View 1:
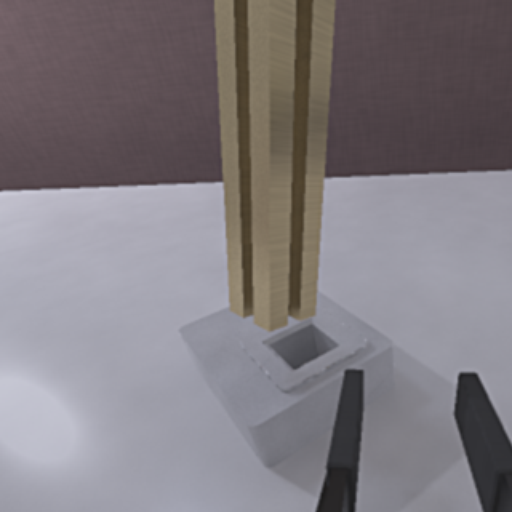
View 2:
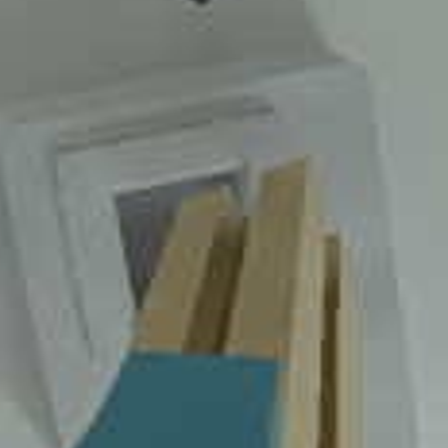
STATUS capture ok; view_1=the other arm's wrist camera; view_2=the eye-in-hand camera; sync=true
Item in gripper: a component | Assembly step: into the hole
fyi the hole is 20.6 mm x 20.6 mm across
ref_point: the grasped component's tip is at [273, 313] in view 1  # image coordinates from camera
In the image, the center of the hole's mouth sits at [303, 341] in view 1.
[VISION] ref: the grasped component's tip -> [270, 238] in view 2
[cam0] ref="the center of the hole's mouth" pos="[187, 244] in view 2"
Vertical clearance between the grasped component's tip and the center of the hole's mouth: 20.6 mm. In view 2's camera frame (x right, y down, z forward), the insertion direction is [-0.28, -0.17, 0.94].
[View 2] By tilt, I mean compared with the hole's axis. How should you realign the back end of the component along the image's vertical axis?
Tilt it up
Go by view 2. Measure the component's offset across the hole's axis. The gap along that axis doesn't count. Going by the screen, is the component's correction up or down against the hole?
The correction is down on the screen.
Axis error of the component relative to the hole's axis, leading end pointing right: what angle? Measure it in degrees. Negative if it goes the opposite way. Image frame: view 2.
15
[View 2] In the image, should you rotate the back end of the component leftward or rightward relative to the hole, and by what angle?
Rightward, 15°
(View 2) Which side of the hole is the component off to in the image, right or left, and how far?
Right, 9.4 mm
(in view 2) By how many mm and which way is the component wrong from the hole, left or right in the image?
9.4 mm right
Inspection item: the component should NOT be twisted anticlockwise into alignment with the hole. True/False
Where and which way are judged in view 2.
True
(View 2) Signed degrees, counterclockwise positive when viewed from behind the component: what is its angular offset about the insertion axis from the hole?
+13
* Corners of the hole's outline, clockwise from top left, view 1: [267, 341], [311, 320], [339, 342], [293, 367]
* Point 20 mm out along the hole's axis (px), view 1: [293, 298]
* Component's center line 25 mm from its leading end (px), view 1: [274, 238]
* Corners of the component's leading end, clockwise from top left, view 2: [182, 201], [308, 154], [357, 275], [233, 319]
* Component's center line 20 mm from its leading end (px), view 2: [262, 287]
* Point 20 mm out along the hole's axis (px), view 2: [208, 279]
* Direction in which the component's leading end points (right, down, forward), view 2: [-0.02, -0.24, 0.97]
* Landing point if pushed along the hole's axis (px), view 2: [243, 206]
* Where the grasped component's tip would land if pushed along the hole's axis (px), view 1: [286, 359]
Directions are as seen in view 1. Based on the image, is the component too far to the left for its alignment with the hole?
Yes
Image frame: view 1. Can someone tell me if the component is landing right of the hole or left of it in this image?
It's landing left of it.
